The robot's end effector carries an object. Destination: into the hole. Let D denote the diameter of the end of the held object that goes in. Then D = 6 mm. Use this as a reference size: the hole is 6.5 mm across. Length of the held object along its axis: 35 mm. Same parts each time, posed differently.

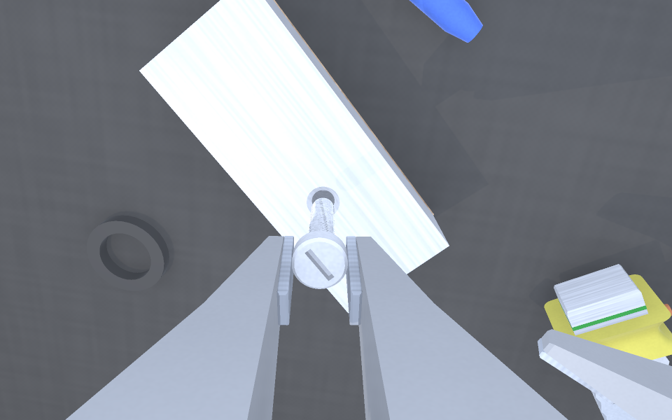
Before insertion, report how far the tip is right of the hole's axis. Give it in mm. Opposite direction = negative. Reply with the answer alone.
0
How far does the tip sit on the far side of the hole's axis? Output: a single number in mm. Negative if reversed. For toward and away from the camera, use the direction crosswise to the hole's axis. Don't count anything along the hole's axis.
-2
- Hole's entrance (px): (323, 202)

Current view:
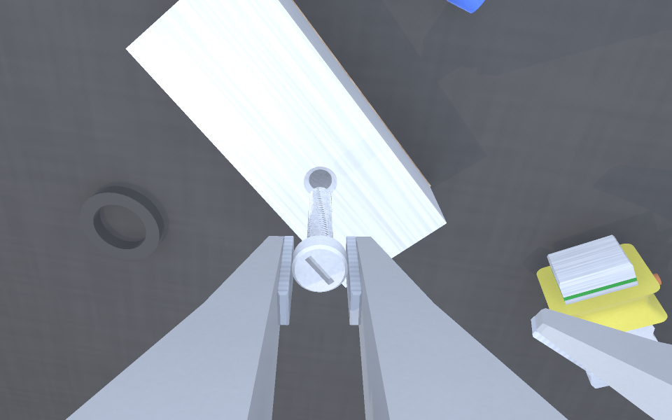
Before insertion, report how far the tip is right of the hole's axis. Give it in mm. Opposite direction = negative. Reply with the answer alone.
0
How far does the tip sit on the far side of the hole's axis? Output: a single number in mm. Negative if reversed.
0
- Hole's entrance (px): (320, 182)

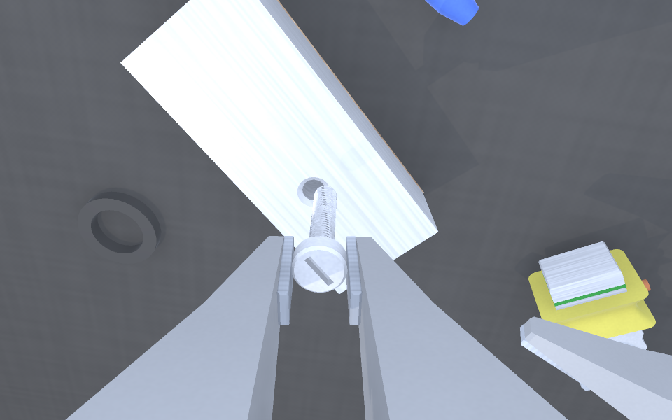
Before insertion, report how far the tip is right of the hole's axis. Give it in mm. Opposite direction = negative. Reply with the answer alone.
3
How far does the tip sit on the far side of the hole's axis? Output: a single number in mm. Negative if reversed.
-4
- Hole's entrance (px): (313, 192)

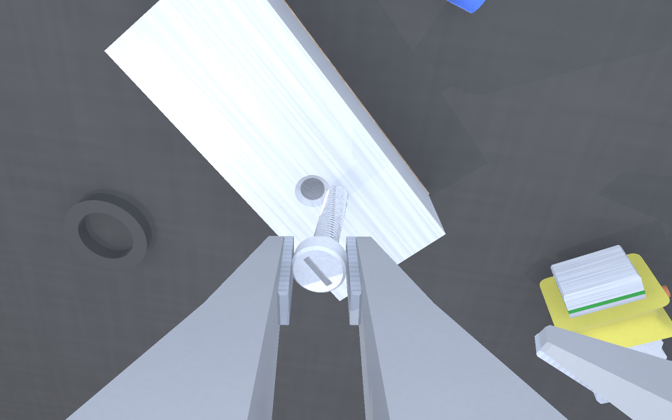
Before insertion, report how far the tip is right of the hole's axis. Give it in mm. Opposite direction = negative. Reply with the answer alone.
7
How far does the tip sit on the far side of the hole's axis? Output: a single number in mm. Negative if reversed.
0
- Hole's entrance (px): (312, 191)

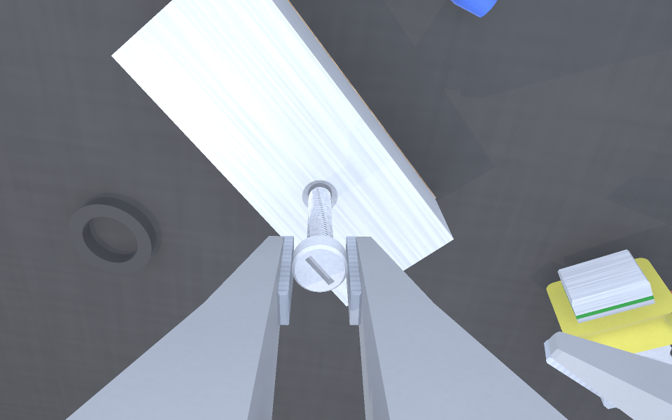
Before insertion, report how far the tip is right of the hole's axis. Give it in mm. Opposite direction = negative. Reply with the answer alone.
0
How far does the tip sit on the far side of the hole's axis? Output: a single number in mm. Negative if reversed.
0
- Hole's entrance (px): (320, 196)

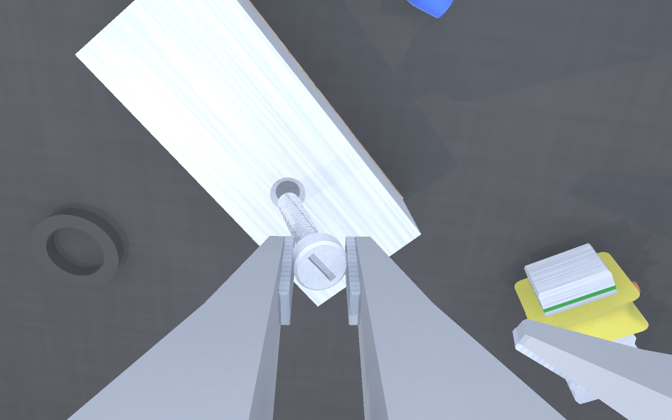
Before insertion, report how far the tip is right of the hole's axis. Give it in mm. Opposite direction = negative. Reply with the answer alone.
0
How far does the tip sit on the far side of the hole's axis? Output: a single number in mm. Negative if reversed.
1
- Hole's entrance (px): (287, 194)

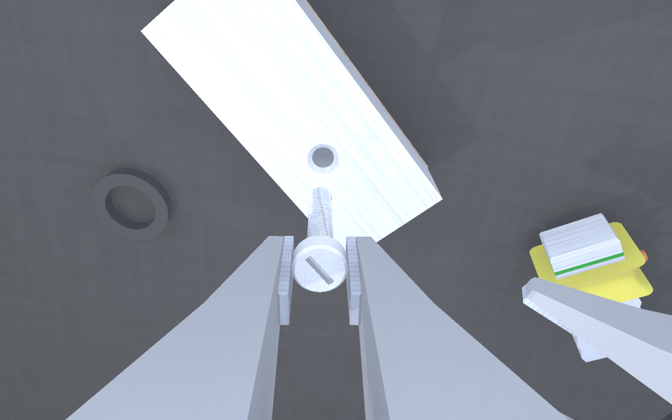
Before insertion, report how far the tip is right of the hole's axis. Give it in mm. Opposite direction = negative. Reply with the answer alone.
-1
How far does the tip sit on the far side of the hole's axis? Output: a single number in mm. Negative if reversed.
3
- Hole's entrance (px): (323, 159)

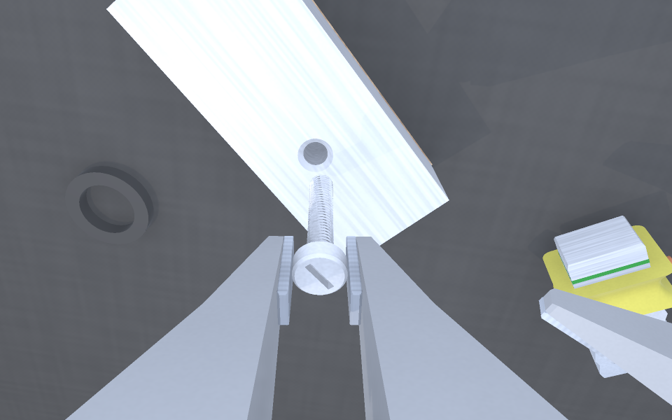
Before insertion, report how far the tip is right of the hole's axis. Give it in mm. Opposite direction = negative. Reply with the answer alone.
2
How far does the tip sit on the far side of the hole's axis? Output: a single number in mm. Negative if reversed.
6
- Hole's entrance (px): (315, 155)
